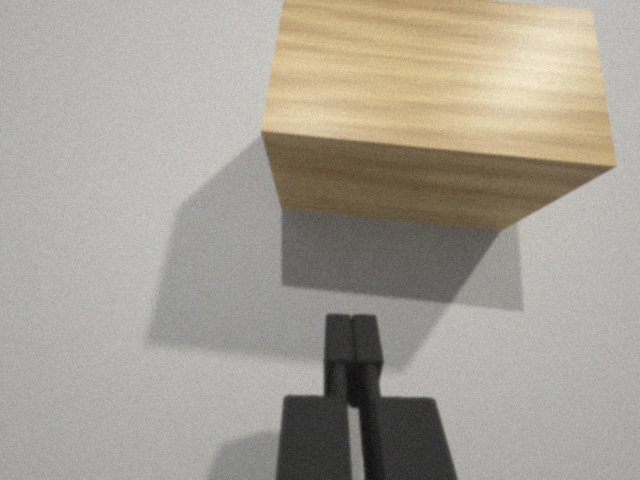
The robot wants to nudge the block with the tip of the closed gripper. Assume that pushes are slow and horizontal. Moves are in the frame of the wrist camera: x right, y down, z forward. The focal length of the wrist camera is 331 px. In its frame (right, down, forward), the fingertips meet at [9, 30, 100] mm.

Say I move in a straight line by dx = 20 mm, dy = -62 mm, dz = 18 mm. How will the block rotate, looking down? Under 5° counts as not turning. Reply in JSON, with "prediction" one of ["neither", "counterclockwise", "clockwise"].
{"prediction": "neither"}

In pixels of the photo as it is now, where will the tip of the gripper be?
[401, 149]

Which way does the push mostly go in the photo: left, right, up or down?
up
